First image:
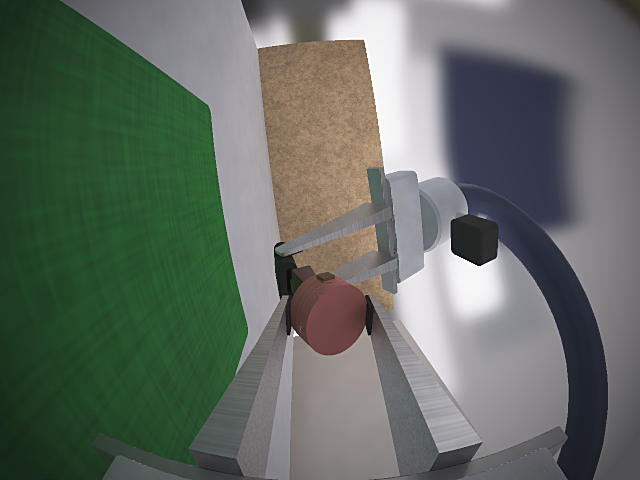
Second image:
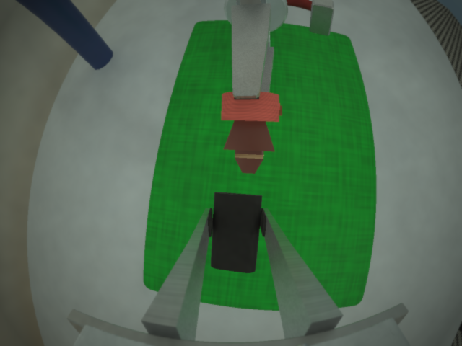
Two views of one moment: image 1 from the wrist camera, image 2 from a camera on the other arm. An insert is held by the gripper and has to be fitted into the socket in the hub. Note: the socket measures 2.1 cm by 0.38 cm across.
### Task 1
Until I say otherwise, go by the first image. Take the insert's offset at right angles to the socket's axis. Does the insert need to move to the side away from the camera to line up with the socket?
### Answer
Yes
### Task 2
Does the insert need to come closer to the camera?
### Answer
No.
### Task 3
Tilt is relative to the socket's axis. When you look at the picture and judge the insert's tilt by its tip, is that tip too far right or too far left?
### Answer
The tip is too far left.
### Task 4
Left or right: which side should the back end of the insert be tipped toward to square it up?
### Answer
Left
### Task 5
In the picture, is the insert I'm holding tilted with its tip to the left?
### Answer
Yes
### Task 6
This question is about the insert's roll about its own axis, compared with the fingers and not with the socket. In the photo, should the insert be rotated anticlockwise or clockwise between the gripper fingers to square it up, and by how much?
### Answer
It should be rotated 4° clockwise between the fingers.
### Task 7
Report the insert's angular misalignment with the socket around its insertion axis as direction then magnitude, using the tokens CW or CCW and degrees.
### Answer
CCW 3
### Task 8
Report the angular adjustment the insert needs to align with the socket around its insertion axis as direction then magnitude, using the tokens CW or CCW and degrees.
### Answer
CW 3
